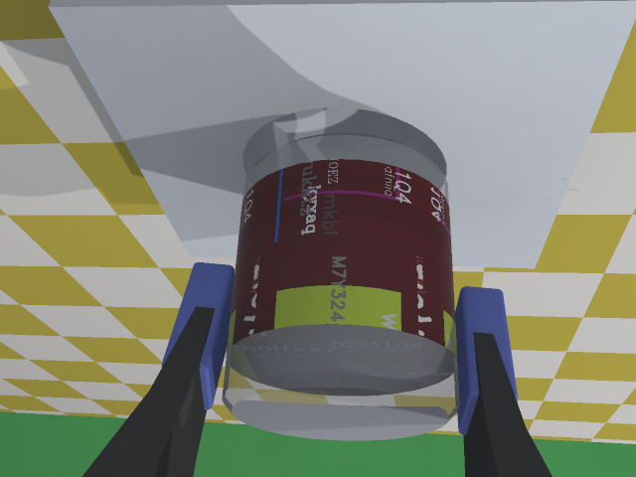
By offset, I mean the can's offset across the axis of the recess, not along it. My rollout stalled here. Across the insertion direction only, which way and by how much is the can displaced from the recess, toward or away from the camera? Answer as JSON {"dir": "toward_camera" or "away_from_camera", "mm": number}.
{"dir": "toward_camera", "mm": 1}

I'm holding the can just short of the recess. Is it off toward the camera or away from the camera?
It's off toward the camera.

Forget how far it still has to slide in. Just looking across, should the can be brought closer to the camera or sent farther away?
farther away

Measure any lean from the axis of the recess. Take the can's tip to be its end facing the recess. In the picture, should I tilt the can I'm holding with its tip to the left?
No

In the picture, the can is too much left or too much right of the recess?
Too much right
